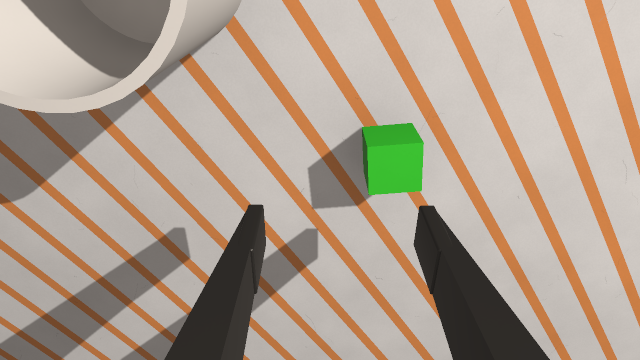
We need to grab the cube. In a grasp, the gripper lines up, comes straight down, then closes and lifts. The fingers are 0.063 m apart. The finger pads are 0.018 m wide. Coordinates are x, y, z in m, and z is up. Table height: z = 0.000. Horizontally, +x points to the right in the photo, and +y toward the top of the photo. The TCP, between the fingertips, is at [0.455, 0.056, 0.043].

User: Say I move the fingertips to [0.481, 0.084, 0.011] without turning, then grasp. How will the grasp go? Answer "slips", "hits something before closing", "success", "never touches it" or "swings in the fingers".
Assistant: success
